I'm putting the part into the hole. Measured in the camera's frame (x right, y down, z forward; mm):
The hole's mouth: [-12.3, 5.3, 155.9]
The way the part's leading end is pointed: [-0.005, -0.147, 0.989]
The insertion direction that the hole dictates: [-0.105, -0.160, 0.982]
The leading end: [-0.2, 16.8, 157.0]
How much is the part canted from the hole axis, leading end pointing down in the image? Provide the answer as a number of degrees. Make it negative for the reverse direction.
+1

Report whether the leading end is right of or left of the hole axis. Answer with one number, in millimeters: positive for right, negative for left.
+12.0

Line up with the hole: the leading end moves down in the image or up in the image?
Up

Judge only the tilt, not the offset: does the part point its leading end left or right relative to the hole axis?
Right
